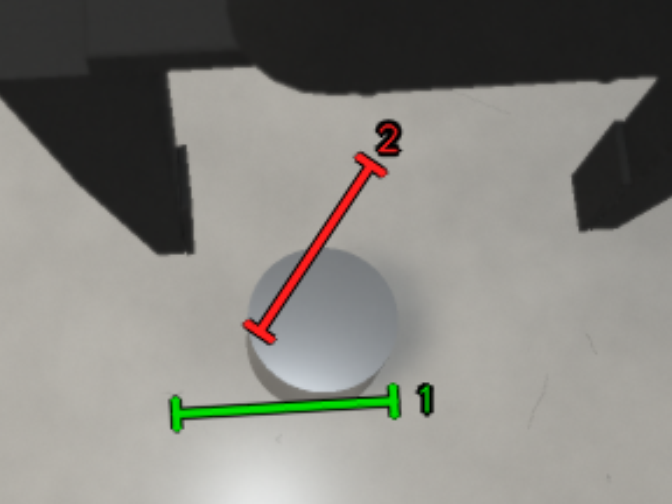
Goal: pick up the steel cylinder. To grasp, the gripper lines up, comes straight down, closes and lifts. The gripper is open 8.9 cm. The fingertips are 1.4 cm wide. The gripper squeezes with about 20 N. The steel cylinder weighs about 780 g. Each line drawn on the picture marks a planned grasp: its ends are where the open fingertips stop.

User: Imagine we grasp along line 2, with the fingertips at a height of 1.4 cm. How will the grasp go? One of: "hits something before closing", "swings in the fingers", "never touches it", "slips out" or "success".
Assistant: hits something before closing
